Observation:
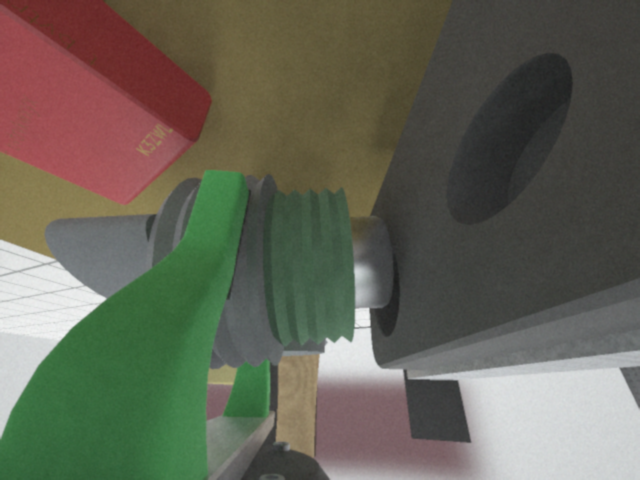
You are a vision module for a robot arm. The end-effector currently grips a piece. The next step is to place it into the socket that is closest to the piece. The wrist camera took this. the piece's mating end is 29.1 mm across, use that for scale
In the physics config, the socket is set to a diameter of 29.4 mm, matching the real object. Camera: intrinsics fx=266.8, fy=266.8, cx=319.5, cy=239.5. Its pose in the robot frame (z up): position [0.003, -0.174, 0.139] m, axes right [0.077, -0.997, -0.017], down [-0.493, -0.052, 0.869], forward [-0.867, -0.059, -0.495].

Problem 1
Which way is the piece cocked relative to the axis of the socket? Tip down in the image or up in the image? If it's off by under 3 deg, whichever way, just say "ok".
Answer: Up

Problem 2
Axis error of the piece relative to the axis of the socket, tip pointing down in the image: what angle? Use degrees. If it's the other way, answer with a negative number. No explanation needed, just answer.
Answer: -5

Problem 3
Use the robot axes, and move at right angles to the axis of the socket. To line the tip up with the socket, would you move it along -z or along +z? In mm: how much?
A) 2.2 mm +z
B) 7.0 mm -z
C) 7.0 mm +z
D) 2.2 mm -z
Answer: C

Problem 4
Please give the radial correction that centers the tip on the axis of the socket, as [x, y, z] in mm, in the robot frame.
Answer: [-6.3, -0.1, 7.0]

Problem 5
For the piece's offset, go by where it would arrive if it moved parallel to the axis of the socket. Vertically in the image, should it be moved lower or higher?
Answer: Lower

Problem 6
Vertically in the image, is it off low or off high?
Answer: High

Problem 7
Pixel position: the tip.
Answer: [380, 260]

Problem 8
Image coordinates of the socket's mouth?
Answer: [384, 288]

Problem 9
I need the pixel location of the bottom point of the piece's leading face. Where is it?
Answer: [384, 304]

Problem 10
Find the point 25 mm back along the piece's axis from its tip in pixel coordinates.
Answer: [303, 265]

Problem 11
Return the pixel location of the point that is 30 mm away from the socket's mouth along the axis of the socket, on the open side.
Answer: [293, 285]

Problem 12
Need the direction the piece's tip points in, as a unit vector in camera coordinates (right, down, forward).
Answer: [1.00, -0.05, 0.01]

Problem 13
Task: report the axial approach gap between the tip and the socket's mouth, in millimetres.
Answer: 2.0

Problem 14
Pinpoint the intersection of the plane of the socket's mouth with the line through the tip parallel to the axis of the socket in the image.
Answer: [387, 261]
